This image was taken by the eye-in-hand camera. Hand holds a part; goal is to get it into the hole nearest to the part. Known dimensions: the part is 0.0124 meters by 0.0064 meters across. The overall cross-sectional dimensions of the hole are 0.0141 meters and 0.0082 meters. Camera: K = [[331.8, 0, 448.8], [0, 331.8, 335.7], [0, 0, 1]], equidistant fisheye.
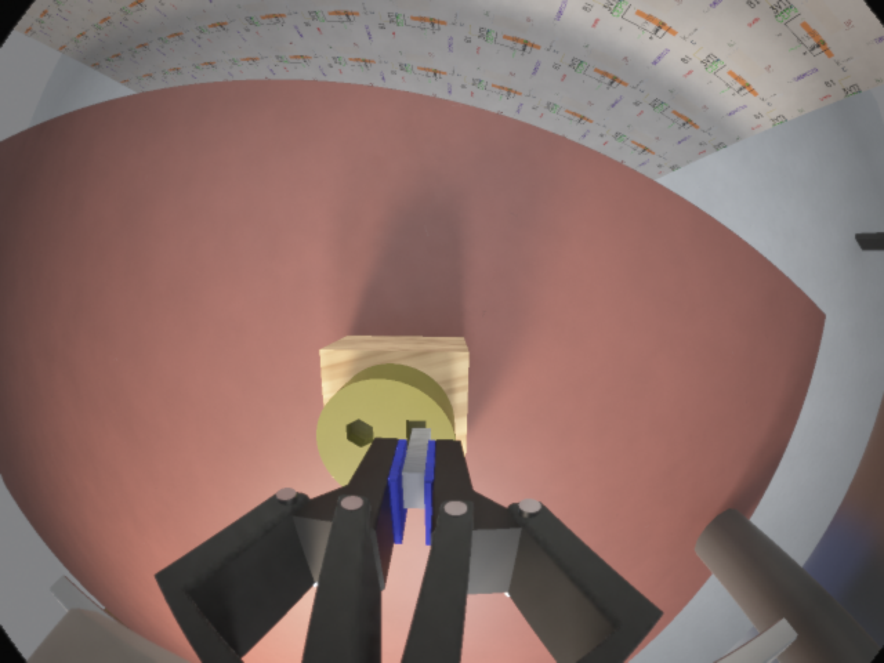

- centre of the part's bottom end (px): (422, 443)
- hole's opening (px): (416, 436)
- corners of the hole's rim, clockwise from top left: (405, 420), (426, 420), (426, 451), (406, 450)
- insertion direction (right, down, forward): [-0.01, -0.14, 0.99]
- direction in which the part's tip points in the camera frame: [-0.01, -0.14, 0.99]
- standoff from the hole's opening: 16 mm
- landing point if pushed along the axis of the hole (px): (424, 426)

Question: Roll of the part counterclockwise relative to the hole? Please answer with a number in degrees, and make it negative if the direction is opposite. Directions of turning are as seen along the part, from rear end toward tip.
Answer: 0.0

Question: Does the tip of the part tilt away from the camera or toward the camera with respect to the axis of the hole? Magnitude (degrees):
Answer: away, 0.1°

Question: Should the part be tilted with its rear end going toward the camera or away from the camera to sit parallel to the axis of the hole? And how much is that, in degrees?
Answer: away, 0.1°

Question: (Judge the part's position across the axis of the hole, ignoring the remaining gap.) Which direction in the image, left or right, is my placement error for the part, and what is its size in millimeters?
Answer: Right, 3 mm

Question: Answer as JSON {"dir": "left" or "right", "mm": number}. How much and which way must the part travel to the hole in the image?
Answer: {"dir": "left", "mm": 3}

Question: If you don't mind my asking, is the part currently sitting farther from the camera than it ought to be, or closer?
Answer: closer

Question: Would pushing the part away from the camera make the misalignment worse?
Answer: No

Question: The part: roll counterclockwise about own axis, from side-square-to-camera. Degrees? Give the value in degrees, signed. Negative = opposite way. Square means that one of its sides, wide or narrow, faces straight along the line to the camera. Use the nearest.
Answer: +8.6
